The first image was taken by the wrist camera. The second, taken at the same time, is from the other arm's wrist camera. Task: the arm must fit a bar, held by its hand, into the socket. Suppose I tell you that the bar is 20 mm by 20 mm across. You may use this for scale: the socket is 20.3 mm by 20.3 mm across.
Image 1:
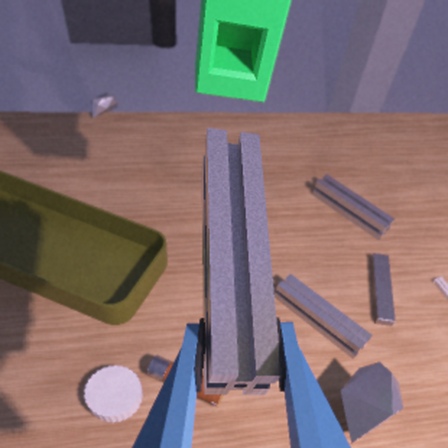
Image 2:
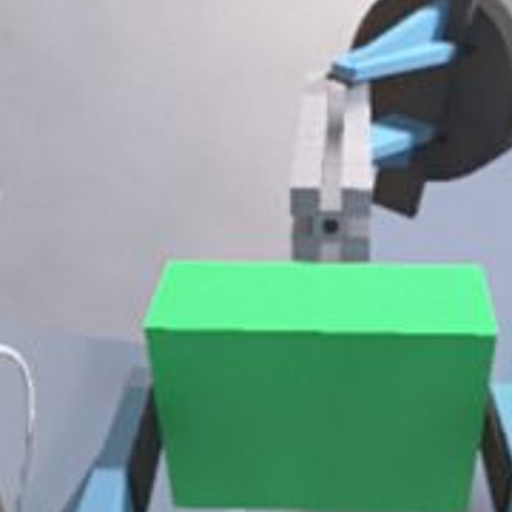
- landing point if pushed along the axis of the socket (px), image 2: (321, 386)
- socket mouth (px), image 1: (237, 52)
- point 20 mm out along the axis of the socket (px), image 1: (239, 80)

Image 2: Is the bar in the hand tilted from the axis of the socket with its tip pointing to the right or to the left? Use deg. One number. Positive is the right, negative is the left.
0
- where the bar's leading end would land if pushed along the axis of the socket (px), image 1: (223, 46)
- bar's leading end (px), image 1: (229, 152)
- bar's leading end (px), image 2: (330, 226)
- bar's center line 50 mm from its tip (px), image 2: (334, 152)
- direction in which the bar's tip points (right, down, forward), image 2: [-0.03, 0.63, -0.77]

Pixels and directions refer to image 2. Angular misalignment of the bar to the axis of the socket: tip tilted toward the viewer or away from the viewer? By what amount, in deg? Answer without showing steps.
0 degrees

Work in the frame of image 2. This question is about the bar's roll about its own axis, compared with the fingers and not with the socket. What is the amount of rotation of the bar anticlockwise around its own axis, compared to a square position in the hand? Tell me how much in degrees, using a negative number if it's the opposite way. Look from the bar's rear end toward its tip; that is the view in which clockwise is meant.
-11
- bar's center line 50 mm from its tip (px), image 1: (234, 257)
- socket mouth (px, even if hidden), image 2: (313, 356)
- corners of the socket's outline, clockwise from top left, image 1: (218, 25), (263, 32), (253, 76), (213, 70)
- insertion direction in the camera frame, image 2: [-0.03, 0.63, -0.77]

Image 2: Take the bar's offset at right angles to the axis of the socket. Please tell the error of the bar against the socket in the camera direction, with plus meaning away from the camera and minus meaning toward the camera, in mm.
+6.4 mm

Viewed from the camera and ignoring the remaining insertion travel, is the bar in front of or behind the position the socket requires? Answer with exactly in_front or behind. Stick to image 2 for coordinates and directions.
behind

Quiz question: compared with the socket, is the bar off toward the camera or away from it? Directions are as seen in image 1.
Toward it
